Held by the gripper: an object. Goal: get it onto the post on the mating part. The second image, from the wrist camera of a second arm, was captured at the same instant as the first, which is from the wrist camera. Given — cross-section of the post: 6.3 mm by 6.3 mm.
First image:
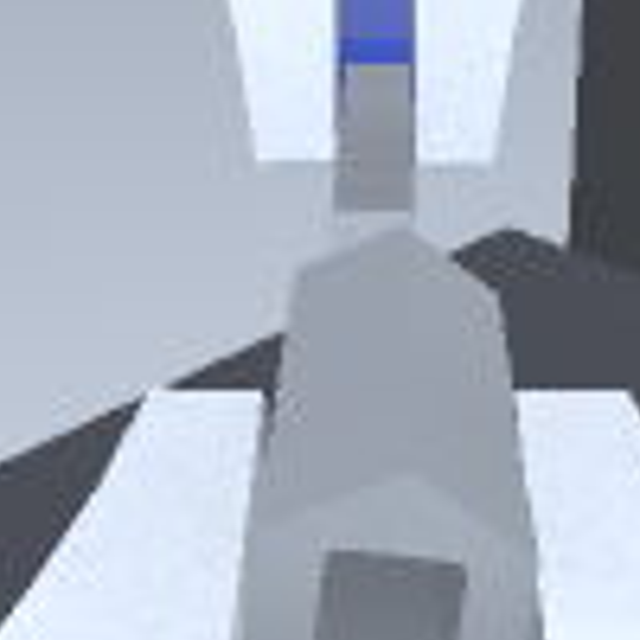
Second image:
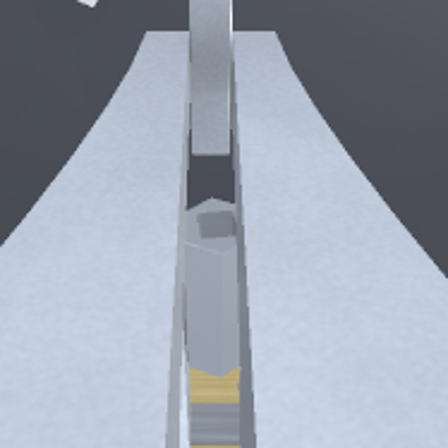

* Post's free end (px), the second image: (210, 142)
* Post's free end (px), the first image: (373, 252)
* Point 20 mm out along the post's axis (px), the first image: (370, 342)
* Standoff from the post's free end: 19.0 mm
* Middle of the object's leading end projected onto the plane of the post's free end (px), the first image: (389, 250)
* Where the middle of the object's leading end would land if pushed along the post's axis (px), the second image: (217, 142)
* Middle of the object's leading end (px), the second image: (217, 224)
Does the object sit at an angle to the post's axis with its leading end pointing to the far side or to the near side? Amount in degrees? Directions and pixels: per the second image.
0°
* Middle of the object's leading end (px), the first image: (388, 335)
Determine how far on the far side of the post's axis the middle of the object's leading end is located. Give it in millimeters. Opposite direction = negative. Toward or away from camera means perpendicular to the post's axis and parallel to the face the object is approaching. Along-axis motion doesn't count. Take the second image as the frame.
-0.1
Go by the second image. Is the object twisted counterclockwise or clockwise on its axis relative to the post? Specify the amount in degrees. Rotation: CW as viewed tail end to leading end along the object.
7° clockwise
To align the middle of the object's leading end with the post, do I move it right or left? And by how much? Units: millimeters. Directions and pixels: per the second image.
1.2 mm left
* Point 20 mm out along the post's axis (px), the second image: (210, 227)
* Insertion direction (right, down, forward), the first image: [-0.01, -0.35, 0.94]
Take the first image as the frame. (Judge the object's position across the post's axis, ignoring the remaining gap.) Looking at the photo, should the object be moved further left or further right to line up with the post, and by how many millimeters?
Further left, 1.2 mm
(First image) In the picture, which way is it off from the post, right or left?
right
